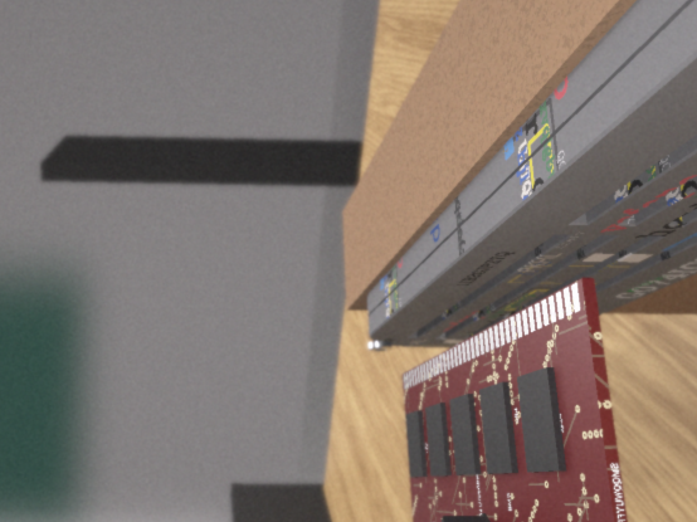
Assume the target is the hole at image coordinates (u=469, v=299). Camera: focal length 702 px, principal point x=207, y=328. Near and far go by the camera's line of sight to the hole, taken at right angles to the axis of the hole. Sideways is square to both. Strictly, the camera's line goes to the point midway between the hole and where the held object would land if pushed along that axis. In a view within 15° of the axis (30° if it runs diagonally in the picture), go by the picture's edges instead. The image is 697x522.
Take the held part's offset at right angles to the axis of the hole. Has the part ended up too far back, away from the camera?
No
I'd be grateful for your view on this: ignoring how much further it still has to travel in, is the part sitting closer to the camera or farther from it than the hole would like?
closer
